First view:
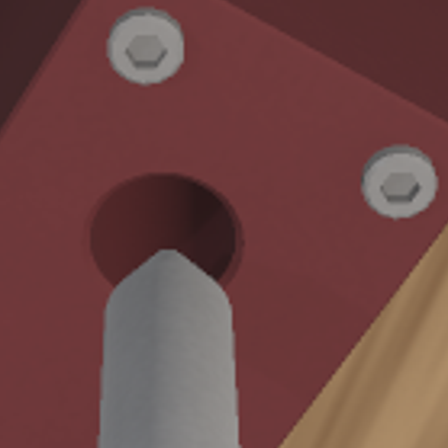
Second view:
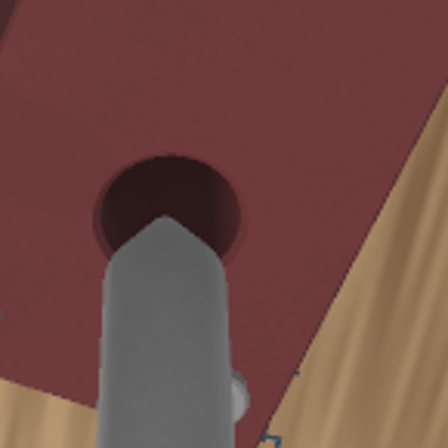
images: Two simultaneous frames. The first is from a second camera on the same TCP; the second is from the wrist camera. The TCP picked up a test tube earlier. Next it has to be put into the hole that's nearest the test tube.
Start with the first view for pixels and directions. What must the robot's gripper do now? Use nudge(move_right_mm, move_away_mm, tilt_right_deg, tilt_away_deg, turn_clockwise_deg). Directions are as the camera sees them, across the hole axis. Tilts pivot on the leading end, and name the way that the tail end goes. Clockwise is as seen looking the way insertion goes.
nudge(-0.4, -0.4, 0, 0, 0)
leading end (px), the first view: (168, 261)
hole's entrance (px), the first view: (162, 244)
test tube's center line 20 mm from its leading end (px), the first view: (168, 413)
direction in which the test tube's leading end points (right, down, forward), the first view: [0.00, -0.46, 0.89]
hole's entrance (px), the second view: (170, 220)
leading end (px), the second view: (164, 229)
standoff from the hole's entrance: 2 mm
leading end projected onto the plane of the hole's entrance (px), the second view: (164, 216)
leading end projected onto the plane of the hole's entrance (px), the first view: (167, 248)

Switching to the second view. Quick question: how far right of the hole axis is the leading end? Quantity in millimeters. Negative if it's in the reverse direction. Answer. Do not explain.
0

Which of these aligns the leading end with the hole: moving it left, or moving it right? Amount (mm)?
0 mm
